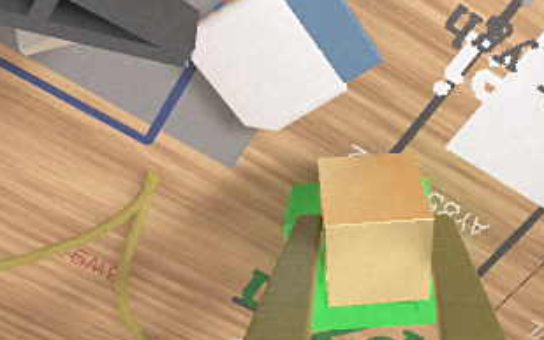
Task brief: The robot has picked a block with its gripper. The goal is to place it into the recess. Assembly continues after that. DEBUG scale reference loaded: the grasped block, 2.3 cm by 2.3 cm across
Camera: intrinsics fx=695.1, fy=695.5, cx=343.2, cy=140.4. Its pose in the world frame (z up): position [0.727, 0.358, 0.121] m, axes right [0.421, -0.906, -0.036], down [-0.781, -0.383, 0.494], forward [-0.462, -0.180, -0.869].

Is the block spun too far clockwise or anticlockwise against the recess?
clockwise
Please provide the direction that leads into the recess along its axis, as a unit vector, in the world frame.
[0.00, 0.00, -1.00]
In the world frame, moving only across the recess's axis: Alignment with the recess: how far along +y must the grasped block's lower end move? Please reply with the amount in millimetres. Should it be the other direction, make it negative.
-11.6
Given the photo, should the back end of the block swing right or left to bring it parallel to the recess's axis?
left
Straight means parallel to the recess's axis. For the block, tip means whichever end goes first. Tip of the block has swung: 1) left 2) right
1
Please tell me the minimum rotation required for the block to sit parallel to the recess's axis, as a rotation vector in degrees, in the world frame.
[-7, -1, 0]
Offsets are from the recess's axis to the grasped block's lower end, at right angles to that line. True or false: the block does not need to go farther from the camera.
False
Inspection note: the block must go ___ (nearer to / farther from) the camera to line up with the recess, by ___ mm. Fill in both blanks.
Farther from, 28.0 mm
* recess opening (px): [363, 275]
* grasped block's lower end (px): [366, 193]
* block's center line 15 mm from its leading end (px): [373, 231]
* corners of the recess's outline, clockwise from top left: [312, 243], [405, 237], [411, 307], [324, 312]
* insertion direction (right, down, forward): [0.04, -0.49, 0.87]
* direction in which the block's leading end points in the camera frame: [-0.08, -0.52, 0.85]
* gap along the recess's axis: 1.9 mm
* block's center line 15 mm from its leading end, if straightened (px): [365, 230]
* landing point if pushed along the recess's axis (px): [366, 189]
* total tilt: 7°
